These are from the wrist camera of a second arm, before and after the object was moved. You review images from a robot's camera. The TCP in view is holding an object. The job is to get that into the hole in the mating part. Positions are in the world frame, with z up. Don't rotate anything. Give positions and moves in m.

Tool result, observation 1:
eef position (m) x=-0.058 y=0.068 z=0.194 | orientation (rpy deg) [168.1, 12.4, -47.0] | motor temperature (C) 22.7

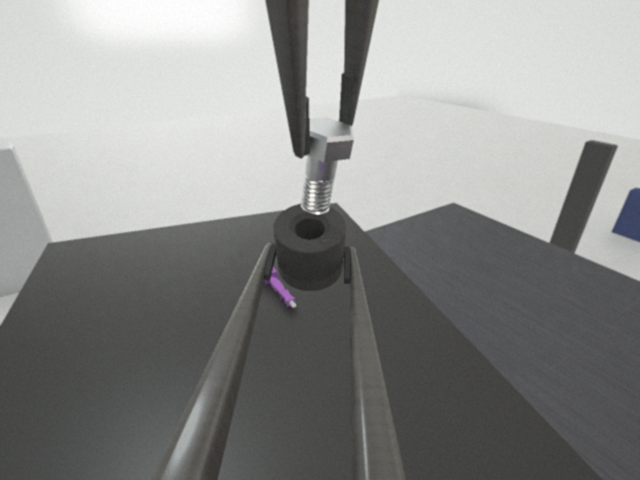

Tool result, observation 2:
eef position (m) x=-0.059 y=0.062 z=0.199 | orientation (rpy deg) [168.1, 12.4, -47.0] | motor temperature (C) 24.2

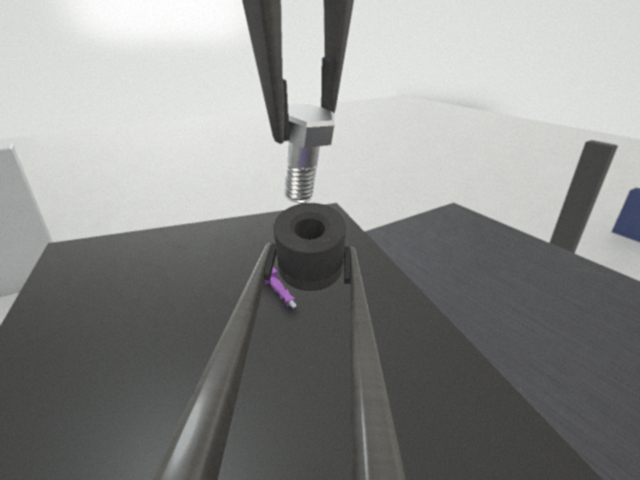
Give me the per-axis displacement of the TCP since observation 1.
x=-0.001 y=-0.006 z=0.005

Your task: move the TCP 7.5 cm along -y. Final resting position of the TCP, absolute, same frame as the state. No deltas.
x=-0.059 y=-0.013 z=0.199
